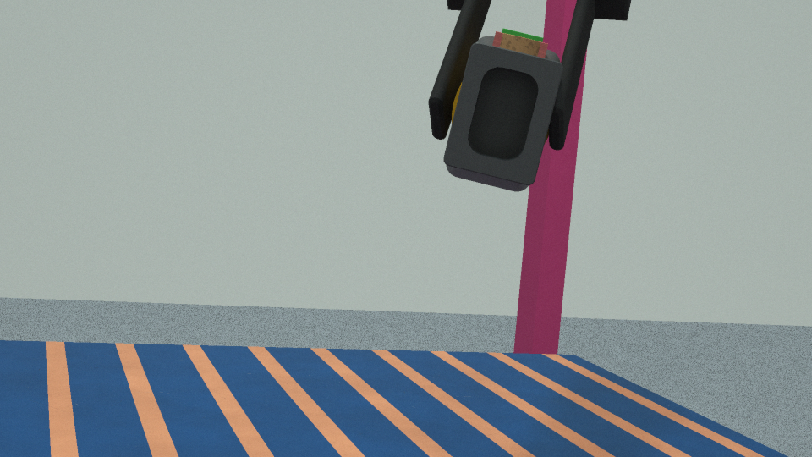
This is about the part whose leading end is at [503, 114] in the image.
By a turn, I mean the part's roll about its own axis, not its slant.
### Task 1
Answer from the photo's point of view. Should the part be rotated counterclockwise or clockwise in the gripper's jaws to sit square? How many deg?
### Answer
counterclockwise, 9°

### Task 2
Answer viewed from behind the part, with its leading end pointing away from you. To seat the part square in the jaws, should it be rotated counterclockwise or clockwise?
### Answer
clockwise

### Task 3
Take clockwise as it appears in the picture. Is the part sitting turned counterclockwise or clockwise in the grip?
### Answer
clockwise
